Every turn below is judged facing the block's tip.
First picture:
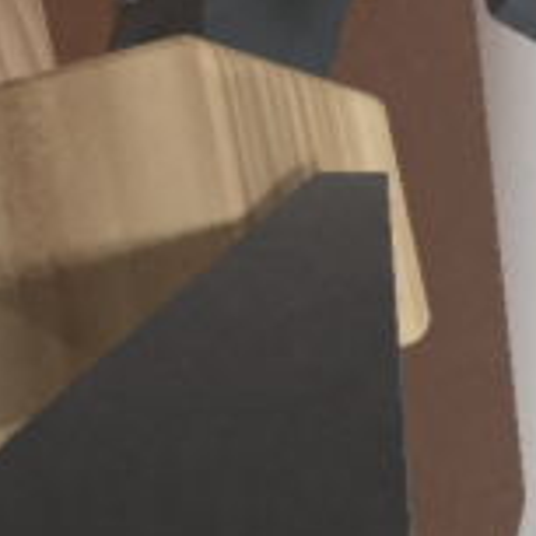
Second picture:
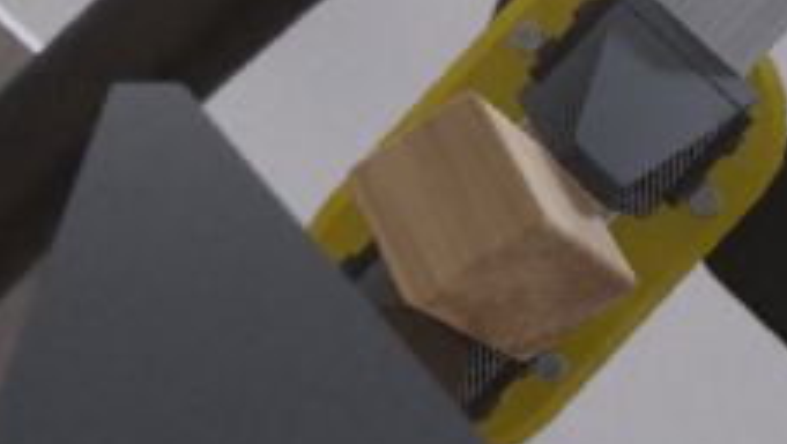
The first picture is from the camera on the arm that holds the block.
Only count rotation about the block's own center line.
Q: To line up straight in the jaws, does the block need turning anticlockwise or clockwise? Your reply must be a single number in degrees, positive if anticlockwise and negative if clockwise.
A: +15
